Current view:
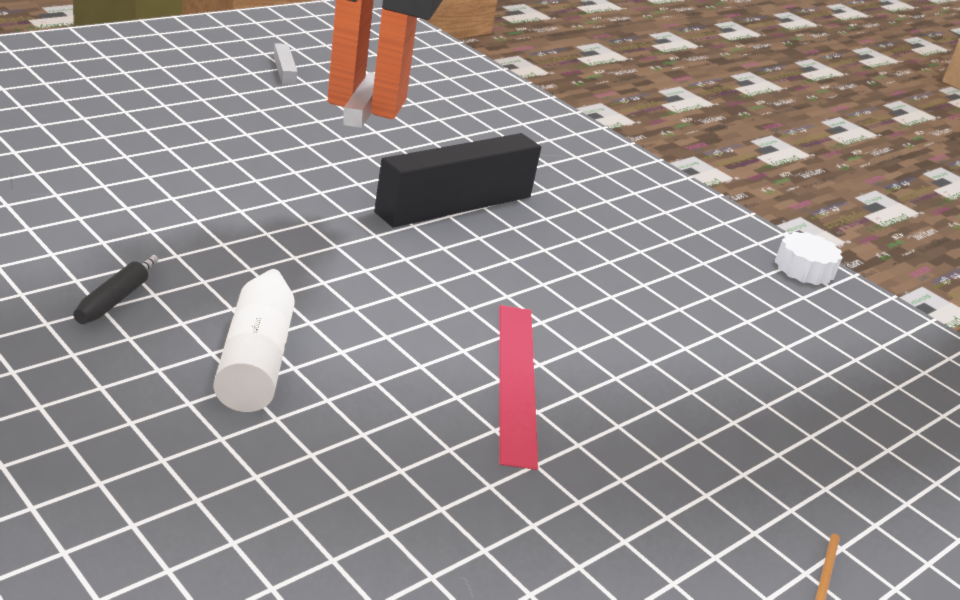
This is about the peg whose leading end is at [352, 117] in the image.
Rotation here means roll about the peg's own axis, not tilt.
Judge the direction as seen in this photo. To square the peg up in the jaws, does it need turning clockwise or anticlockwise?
clockwise

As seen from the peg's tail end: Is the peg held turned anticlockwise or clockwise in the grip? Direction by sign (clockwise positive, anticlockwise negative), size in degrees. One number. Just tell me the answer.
5
